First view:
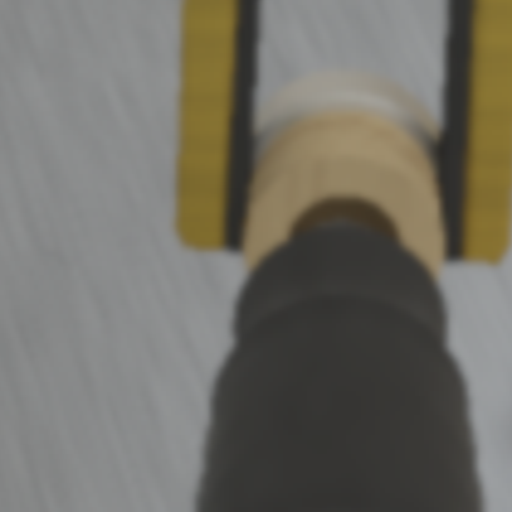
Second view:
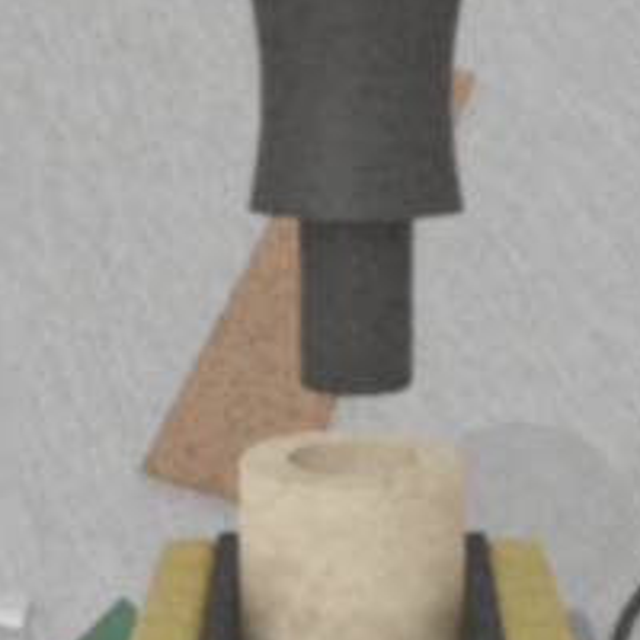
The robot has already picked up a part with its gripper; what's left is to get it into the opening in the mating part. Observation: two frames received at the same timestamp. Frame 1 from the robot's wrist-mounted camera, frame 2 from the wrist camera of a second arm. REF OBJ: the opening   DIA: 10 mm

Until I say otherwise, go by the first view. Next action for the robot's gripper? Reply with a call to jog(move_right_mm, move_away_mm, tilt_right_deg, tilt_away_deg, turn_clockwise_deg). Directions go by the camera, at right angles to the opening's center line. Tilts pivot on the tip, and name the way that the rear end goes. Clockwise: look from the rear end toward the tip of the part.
jog(0.3, 0.3, 0, 0, 0)
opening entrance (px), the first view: [344, 250]
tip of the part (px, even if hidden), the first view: [340, 269]
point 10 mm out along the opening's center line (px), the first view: [344, 291]
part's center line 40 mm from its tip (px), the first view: [339, 477]
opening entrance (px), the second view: [352, 457]
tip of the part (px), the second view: [355, 384]
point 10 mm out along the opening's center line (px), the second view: [352, 326]
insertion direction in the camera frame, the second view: [0.00, 1.00, -0.01]
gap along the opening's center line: 6 mm
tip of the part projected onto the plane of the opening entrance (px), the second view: [355, 458]
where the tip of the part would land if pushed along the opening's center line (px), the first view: [340, 247]
